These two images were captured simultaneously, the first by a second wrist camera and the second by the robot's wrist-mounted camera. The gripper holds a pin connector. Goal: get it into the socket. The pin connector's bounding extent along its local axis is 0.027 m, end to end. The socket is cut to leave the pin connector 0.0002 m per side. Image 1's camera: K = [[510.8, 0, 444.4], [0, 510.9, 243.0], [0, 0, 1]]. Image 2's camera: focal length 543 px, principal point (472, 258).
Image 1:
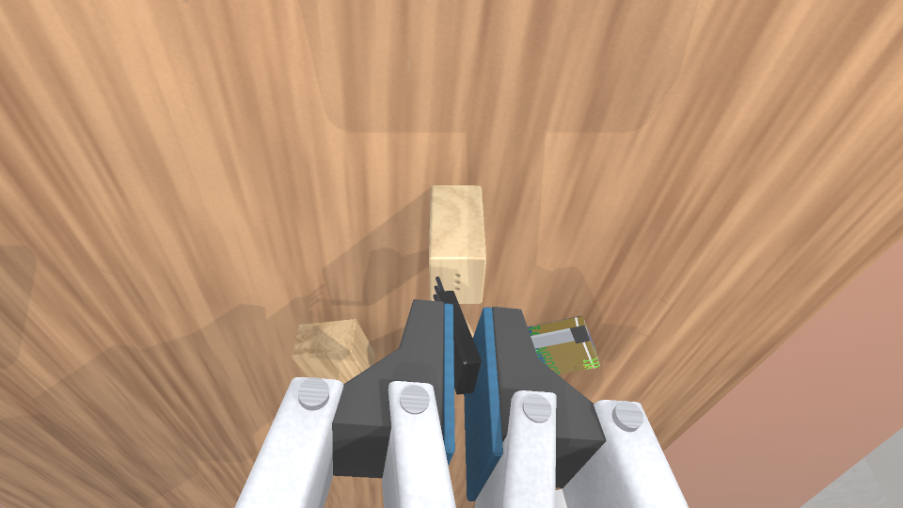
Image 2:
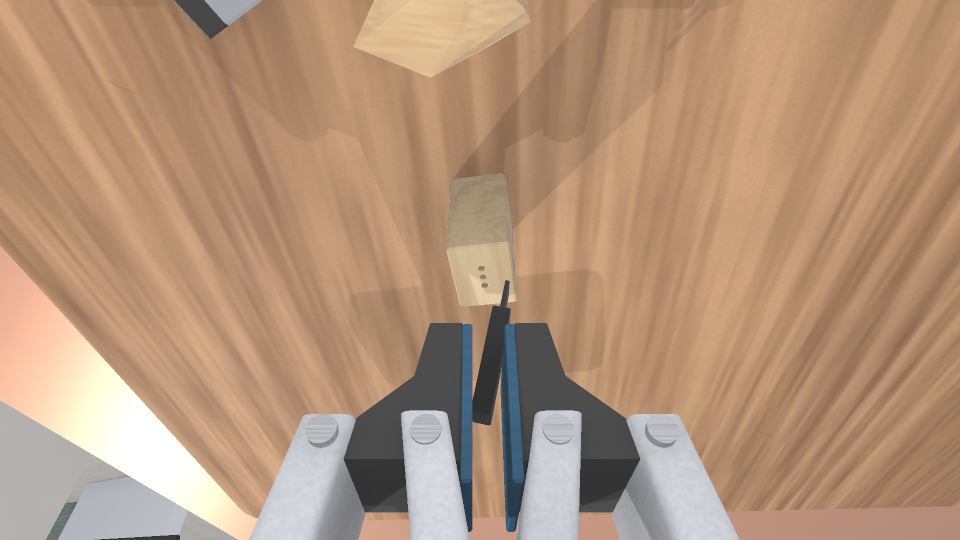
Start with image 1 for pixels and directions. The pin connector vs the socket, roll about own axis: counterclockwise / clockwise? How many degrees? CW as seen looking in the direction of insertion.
8 degrees clockwise
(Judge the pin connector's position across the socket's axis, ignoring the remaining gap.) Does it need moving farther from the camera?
Yes.
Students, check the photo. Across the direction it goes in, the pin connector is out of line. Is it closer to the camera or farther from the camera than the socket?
Closer
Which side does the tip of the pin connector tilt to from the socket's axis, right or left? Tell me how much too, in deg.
14 degrees left
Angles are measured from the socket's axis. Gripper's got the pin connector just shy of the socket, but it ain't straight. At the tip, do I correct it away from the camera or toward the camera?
Toward
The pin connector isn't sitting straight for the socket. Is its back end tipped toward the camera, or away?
Toward
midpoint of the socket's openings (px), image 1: (456, 282)
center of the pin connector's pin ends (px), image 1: (436, 287)
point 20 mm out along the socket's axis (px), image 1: (458, 361)
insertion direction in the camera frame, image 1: [0.00, -0.75, 0.66]
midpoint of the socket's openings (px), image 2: (483, 277)
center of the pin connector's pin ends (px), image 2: (507, 287)
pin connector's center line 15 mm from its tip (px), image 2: (493, 355)
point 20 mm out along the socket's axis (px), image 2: (484, 356)
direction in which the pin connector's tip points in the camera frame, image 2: [0.21, -0.84, 0.50]
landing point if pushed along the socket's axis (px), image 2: (506, 279)
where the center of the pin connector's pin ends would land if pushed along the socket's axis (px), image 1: (436, 279)
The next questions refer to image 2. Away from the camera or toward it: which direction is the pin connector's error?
Away from the camera.
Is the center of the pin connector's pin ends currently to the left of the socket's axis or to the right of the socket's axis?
right
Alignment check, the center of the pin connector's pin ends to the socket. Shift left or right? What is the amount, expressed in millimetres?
4.8 mm left
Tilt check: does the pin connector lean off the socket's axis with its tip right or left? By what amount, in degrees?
12 degrees right
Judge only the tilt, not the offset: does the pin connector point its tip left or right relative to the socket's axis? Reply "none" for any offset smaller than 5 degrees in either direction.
right
